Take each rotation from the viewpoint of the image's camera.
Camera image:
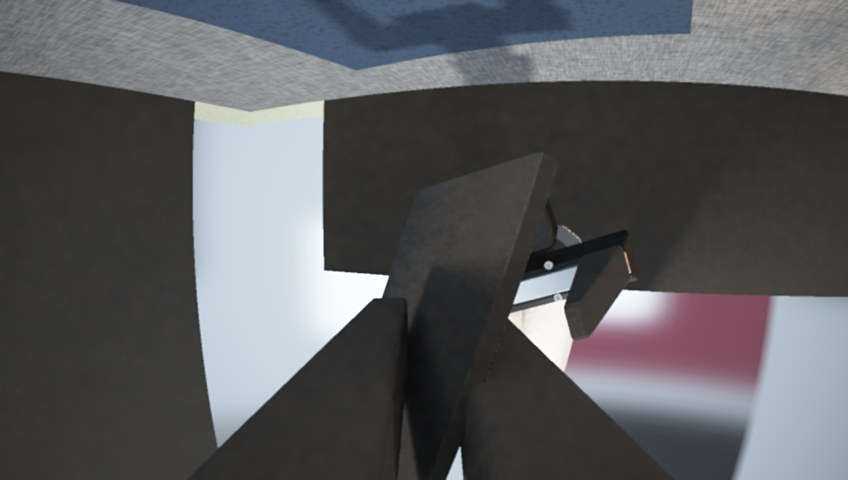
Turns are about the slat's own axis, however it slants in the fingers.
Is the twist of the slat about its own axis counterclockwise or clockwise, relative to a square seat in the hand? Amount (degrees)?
clockwise, 18.9°
